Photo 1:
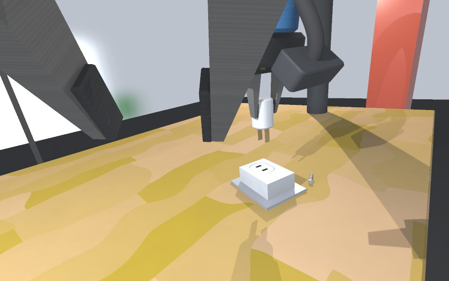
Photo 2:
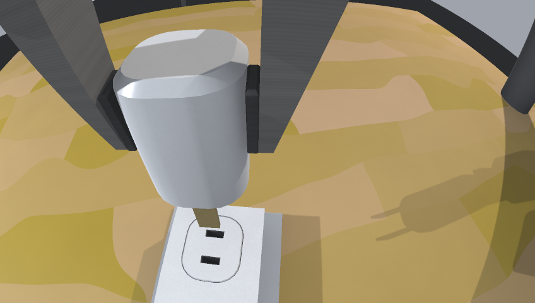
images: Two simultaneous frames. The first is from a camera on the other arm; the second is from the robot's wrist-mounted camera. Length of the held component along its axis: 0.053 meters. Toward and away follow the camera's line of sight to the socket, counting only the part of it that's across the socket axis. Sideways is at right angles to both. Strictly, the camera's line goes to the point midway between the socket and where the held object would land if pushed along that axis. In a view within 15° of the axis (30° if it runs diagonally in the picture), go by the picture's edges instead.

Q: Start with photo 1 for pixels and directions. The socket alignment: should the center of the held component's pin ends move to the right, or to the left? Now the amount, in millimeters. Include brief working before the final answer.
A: Tip at (263, 140), socket at (261, 167)
Gap along the axis ≈ 36.1 mm
Pushed straight in, it lands at (265, 166)
Its miss has a component of 3.4 px to the right
Scale that way ≈ 0.78 px/mm
Offset = 3.4 / 0.78 = 4.4 mm
Final answer: 4.4 mm left

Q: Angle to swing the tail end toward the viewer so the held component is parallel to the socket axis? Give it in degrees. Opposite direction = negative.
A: 0

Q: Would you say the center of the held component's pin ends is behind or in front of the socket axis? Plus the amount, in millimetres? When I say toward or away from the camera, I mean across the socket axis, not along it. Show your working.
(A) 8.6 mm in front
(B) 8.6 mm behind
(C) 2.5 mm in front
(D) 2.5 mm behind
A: Photo 1: tip at (263, 140), socket at (261, 167)
Photo 2: tip at (212, 208), socket at (212, 246)
Let g be the gap along the axis, d the offset away from photo 1's camera, and s the offset to the right in photo 1
s ≈ 4.4 mm
In photo 1 it looks 33.4 mm out along the axis: 0.89 g + 0.45 d = 33.4
In photo 2 it looks 4.1 mm across the axis (right is positive): 0.92 d + 0.4 s = 4.1
Solving: g = 36.2 mm, d = 2.5 mm
Final answer: D

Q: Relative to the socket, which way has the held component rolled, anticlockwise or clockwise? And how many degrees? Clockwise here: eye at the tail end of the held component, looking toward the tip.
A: 4° anticlockwise
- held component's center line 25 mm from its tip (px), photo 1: (262, 121)
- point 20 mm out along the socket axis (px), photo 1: (260, 153)
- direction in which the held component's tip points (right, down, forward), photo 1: [0.10, 0.94, 0.32]
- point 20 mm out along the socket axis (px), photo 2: (205, 226)
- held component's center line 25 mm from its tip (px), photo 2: (199, 156)
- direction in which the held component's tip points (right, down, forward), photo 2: [-0.04, 0.67, 0.74]
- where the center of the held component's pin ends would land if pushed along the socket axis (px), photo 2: (223, 249)

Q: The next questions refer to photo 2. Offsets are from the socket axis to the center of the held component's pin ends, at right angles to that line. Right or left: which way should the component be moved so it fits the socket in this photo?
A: left
